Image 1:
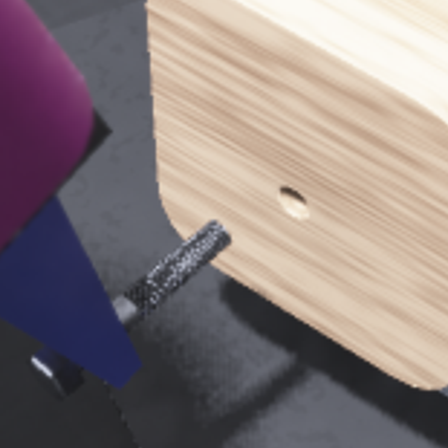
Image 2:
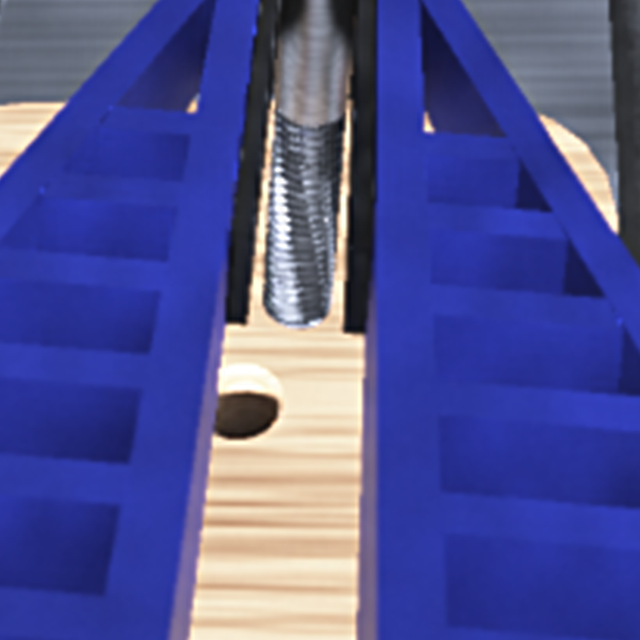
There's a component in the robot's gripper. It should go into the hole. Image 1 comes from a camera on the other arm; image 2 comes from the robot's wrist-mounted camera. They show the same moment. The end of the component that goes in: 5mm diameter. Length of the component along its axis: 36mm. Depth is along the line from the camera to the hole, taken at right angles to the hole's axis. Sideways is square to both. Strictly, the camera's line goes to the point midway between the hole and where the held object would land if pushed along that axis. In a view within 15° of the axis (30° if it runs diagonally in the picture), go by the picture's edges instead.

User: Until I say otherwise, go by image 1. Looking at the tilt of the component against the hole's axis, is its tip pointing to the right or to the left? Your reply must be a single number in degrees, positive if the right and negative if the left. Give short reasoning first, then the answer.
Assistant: Tip at [221, 231]
30 mm back along its center line: [75, 355]
If it were straight, that would be at [92, 359]
The difference has a component of 15.7 px to the left
At about 6.86 px/mm, that's 15.7 / 6.86 = 2.3 mm
Its rear end leans asin(2.3 / 30) = 4° that way, so its tip points to the right
=> 4
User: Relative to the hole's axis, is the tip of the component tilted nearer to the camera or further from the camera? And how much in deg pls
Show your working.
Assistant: If it were straight, the component would be seen about 61° from end-on
It's seen about 70° from end-on
Its rear end leans 70 - 61 = 9° further from the camera, so its tip points nearer to the camera
=> Nearer, 9°
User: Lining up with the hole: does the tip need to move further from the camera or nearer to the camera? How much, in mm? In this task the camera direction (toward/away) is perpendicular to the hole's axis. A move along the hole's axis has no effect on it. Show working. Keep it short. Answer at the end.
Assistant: Image 1: tip at [221, 231], hole at [293, 202]
Image 2: tip at [296, 304], hole at [240, 402]
Let g be the gap along the axis, d the offset away from image 1's camera, and s the offset to the right in image 1
s ≈ -4.6 mm
In image 1 it looks 10.8 mm out along the axis: 0.86 g + 0.51 d = 10.8
In image 2 it looks 5.0 mm across the axis (right is positive): 0.64 d - 0.77 s = 5.0
Solving: g = 11.2 mm, d = 2.3 mm
=> Nearer, 2.3 mm
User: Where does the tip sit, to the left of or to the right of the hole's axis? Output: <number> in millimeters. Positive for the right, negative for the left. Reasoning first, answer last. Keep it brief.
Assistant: Tip at [221, 231], hole at [293, 202]
Gap along the axis ≈ 11.2 mm
Pushed straight in, it lands at [266, 186]
Its miss has a component of 29.9 px to the left
Scale that way ≈ 6.5 px/mm
Offset = 29.9 / 6.5 = 4.6 mm
=> -4.6
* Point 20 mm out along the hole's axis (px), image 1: [211, 284]
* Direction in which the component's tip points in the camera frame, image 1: [0.71, -0.62, 0.33]
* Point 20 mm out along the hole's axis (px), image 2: [209, 220]
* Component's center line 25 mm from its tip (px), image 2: [316, 28]
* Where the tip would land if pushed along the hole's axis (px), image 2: [310, 402]
